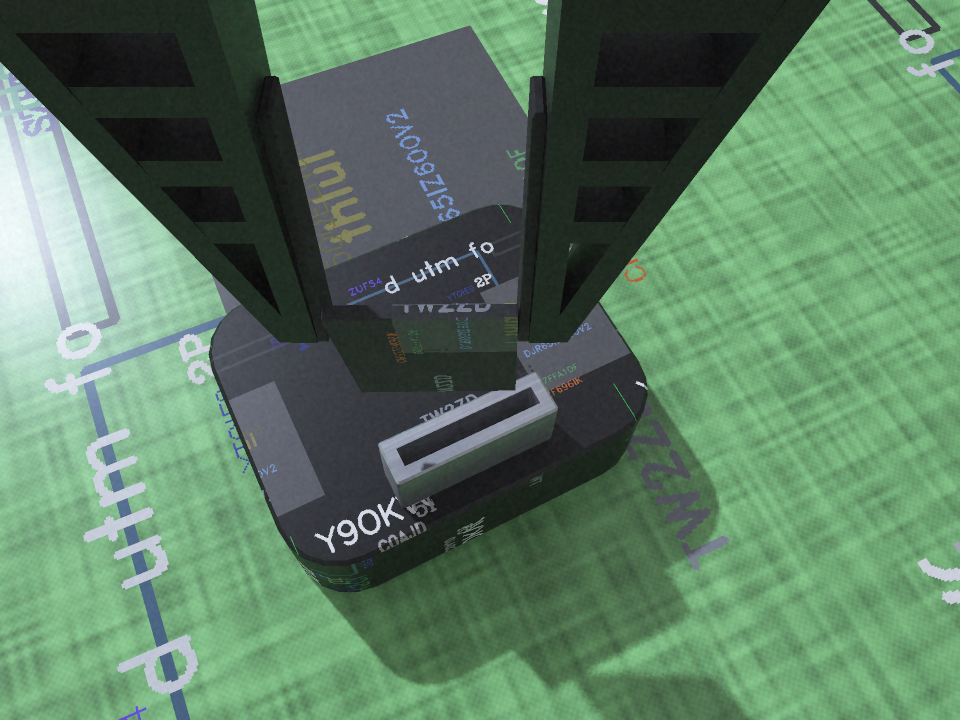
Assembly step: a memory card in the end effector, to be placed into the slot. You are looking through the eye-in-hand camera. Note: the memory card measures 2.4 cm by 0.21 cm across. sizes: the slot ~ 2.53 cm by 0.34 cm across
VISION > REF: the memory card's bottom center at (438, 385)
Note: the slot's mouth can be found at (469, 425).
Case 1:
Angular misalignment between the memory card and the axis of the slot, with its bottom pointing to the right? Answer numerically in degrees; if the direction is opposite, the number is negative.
3
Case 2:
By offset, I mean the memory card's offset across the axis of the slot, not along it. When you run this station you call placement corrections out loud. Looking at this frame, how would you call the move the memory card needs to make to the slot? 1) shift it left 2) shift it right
2
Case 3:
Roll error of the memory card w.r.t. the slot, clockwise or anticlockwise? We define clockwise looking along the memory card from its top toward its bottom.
Clockwise
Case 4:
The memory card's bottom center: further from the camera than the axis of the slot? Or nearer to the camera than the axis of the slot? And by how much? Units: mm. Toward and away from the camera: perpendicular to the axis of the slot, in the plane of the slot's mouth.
2.0 mm further
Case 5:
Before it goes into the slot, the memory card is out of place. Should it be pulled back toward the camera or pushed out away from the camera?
Pulled back
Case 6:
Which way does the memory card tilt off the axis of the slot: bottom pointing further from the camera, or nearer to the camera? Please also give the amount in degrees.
9° further
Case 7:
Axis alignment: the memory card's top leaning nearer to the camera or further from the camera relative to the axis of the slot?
Nearer
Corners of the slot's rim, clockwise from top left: (396, 448), (530, 386), (540, 403), (404, 466)
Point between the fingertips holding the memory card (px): (424, 324)
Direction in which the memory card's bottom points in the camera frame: [0.03, 0.31, 0.95]
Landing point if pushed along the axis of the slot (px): (440, 415)
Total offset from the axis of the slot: 5.2 mm
